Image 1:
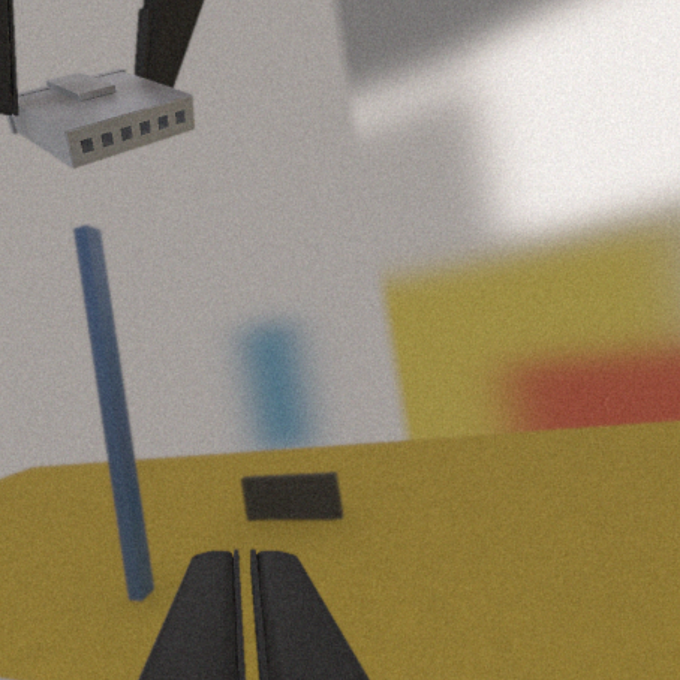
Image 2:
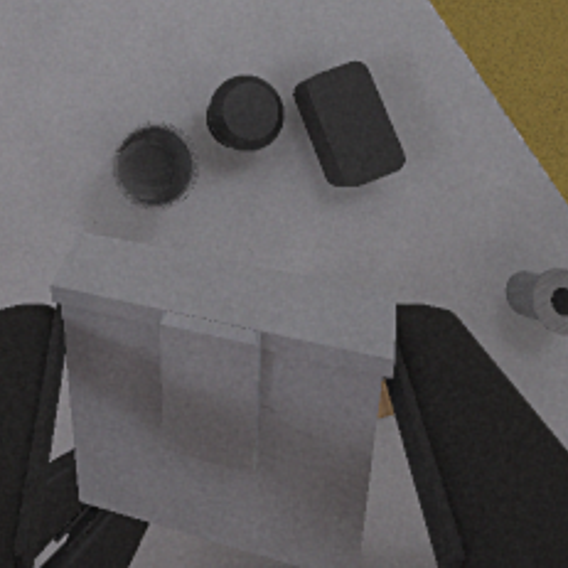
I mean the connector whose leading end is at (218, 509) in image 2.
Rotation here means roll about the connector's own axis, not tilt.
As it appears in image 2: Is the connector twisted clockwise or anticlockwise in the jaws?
clockwise
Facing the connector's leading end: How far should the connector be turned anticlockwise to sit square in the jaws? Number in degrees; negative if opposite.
-15.7
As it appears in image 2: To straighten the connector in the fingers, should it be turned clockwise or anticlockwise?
anticlockwise
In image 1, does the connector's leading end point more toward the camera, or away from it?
toward
